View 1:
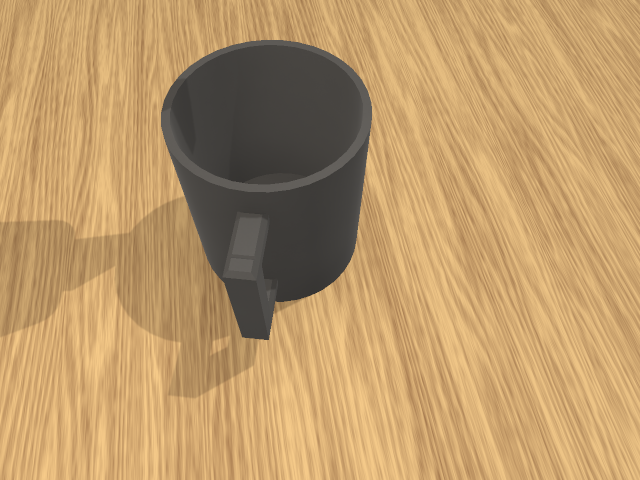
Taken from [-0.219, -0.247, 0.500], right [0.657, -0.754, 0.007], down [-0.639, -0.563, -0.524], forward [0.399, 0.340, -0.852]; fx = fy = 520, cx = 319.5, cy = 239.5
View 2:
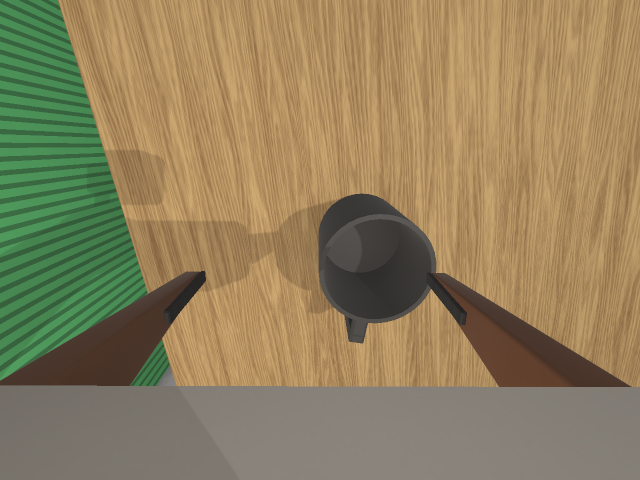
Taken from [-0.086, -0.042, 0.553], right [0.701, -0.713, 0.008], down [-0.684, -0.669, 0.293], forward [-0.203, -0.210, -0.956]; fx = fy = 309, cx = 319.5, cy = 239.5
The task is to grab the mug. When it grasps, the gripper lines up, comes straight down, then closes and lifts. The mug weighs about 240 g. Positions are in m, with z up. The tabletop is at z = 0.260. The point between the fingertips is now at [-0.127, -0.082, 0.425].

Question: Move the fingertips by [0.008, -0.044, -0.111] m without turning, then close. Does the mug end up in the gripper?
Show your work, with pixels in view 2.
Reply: Open fingertips: [301, 249] and [422, 250]
Their height above the table: 0.054 m
Way in: clear.
The fingers overlap it by 0.038 m from their tips.
Width at the pads: 0.081 m
Once gripped, the pads press on it about 10° from head-on.
Weight: about 240 g
Center of mass: [364, 254], 0.009 m horizontally from the middle of where it's gripped
The pads can hold that.
Answer: Yes.

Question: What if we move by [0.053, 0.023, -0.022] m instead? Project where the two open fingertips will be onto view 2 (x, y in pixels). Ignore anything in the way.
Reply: [253, 149] and [464, 152]

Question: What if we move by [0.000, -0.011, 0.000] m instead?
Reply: [224, 290] and [441, 292]

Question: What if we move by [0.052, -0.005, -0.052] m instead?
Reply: [300, 185] and [470, 186]

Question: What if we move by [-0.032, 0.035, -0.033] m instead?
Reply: [140, 248] and [320, 250]

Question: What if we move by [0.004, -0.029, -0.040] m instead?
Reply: [272, 276] and [439, 277]

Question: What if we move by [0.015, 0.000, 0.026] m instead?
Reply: [206, 277] and [482, 279]

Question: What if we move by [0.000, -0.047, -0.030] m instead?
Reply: [288, 307] and [460, 308]

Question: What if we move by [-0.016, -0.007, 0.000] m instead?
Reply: [196, 308] and [409, 309]
